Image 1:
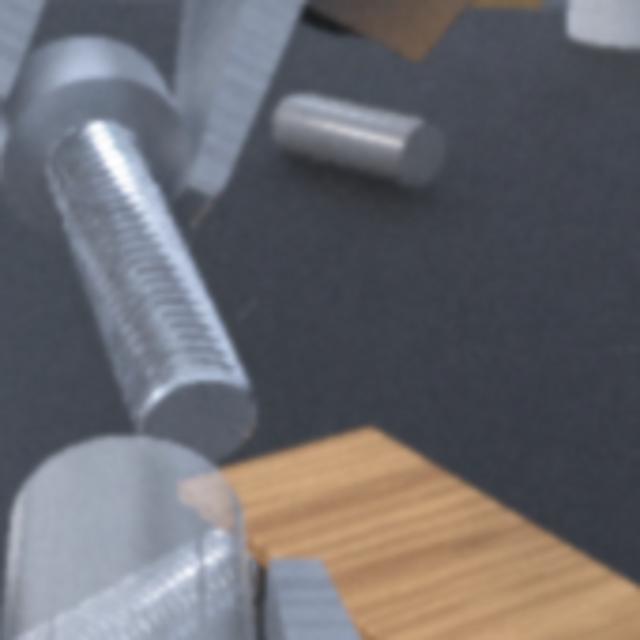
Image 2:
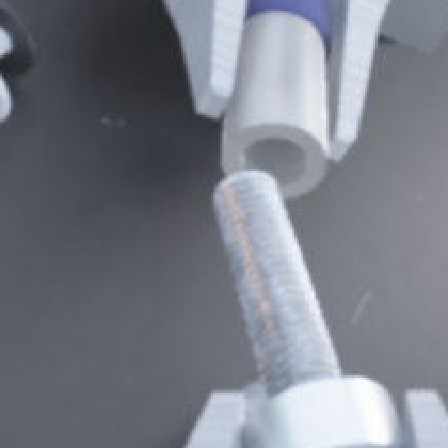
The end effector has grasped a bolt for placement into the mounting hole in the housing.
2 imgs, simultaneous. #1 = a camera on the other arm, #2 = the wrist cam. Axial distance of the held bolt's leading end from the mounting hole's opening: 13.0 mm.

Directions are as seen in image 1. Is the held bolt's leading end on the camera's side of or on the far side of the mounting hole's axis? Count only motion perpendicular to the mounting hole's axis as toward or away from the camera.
camera's side
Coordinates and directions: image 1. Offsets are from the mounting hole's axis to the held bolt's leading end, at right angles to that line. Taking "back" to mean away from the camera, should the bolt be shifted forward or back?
back
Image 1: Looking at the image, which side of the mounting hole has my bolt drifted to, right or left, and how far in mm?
Right, 7 mm
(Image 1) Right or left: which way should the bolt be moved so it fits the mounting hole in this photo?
left
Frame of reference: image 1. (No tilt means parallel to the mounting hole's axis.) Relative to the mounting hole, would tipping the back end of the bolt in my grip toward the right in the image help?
Yes
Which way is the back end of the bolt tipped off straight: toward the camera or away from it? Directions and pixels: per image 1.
The back end is tipped toward the camera.
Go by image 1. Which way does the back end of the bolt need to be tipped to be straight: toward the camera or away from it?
The back end needs to be tipped away from the camera.
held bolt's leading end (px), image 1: (198, 424)
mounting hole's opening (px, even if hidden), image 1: (127, 531)
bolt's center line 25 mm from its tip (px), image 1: (138, 272)
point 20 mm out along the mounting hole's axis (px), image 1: (127, 402)
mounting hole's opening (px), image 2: (274, 162)
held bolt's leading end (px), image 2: (245, 193)
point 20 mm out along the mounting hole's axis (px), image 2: (273, 241)
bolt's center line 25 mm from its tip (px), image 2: (278, 302)
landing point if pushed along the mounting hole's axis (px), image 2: (247, 143)
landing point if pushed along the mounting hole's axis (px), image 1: (204, 510)
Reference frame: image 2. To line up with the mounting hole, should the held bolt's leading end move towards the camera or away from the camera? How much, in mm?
5 mm away
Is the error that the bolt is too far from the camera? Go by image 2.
No
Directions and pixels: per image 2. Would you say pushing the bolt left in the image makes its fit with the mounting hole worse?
Yes
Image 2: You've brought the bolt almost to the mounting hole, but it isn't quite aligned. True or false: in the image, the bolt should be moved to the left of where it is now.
False
